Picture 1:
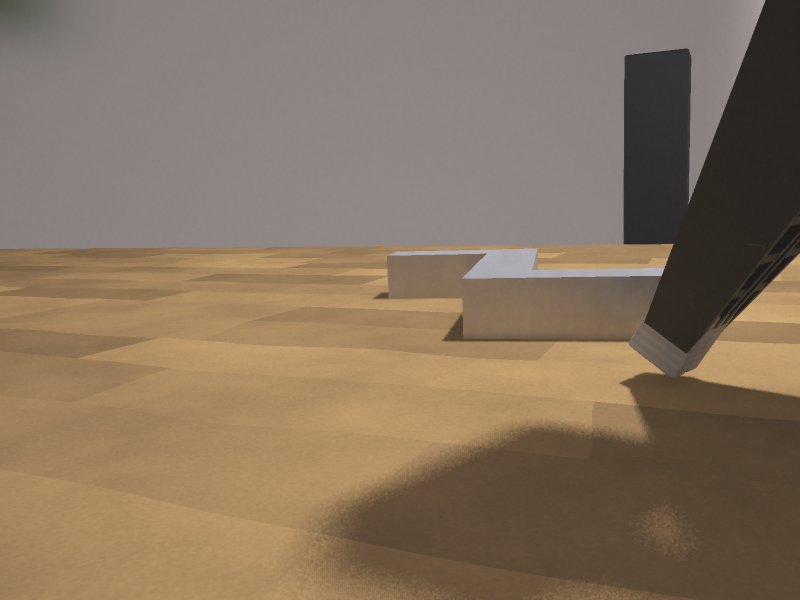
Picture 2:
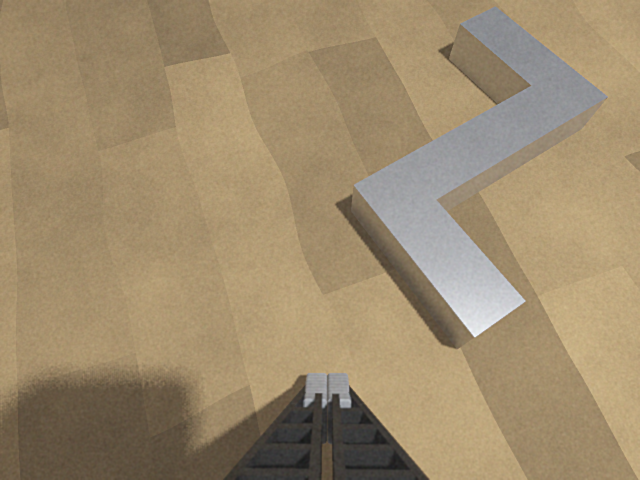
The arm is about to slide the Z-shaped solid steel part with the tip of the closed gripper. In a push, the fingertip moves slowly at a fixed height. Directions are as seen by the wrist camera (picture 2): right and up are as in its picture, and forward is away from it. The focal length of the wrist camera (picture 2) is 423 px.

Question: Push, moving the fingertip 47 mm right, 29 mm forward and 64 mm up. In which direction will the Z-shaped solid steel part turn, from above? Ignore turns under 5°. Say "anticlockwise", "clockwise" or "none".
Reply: none

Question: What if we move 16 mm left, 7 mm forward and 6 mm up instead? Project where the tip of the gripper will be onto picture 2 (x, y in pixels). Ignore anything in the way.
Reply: (281, 368)
